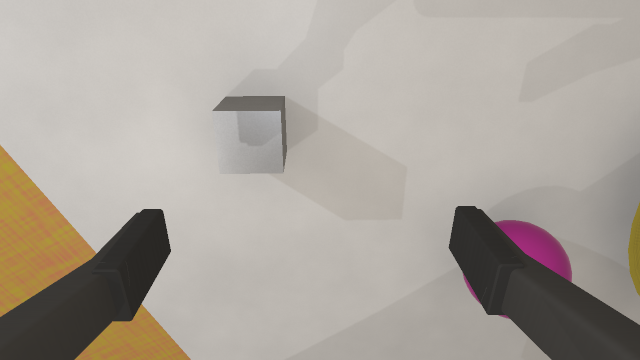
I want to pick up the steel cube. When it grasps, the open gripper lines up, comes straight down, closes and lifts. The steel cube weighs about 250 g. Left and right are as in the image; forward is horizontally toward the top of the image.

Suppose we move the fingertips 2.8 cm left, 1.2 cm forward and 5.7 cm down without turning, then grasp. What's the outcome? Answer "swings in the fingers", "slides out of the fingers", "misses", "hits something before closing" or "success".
success

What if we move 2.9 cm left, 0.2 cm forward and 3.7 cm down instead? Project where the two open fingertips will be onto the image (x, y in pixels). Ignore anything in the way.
(130, 183) and (362, 181)

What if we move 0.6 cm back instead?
(170, 245) and (449, 242)
